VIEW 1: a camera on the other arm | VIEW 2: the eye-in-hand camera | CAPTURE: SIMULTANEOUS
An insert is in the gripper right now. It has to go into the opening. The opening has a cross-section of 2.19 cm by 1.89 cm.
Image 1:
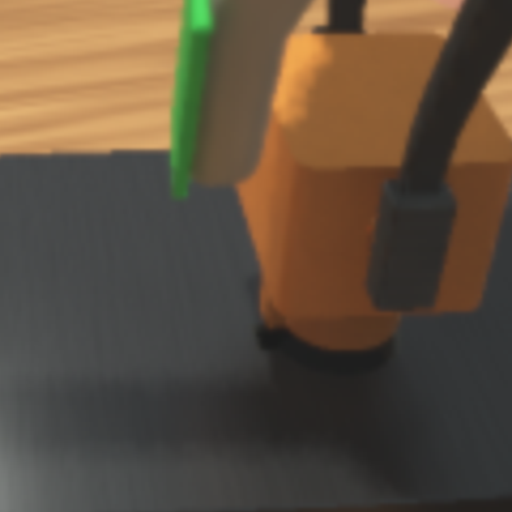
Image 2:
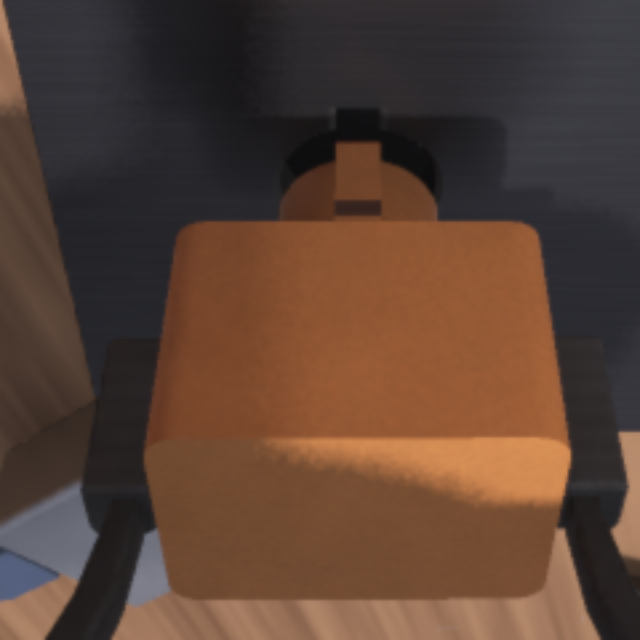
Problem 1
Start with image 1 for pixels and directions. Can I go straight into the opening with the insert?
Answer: Yes. It's lined up and straight, so push it straight in.
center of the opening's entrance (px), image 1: [335, 333]
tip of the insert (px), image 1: [339, 315]
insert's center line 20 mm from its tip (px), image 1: [357, 206]
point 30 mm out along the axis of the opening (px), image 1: [363, 168]
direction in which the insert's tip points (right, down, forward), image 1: [-0.01, 0.74, 0.67]
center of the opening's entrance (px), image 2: [358, 187]
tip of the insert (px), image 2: [358, 211]
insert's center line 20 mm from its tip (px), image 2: [357, 358]
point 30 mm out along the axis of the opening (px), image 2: [358, 412]
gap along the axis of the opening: 3.7 mm
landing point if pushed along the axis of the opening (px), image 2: [358, 187]
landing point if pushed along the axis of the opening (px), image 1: [335, 334]

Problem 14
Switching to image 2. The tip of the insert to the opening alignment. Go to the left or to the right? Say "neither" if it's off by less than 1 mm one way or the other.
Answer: neither
